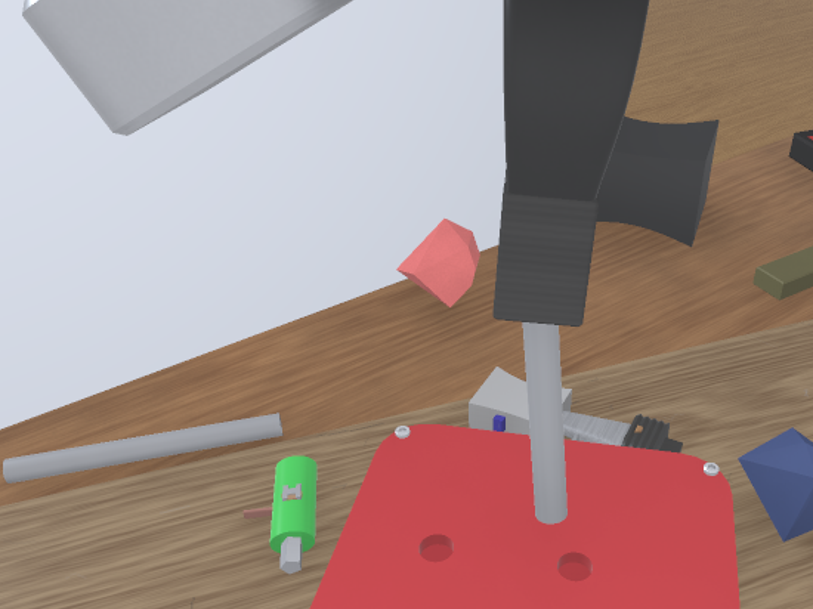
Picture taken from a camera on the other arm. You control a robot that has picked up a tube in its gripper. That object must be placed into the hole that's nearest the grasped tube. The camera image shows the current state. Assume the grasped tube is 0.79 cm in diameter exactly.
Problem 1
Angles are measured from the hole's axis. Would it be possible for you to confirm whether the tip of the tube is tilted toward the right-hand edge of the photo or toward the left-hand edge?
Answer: It is tilted toward the right-hand edge.
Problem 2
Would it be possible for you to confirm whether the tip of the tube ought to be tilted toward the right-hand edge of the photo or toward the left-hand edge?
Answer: It ought to be tilted toward the left-hand edge.
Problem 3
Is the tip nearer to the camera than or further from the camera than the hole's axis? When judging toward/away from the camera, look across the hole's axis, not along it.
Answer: further
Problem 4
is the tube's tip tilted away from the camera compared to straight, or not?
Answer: no
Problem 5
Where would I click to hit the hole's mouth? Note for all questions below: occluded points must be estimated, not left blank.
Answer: (574, 566)
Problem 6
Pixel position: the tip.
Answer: (551, 513)
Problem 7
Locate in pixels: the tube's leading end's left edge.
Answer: (535, 513)
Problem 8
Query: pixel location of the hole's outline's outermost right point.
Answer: (592, 568)
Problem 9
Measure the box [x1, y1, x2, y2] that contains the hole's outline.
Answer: [557, 552, 592, 581]
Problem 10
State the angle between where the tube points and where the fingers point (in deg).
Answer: 9 degrees
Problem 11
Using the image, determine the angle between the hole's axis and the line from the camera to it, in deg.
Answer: 38 degrees
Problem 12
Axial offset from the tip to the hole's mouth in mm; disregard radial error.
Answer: 10.8 mm
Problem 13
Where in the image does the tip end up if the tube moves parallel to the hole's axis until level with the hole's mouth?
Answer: (549, 542)
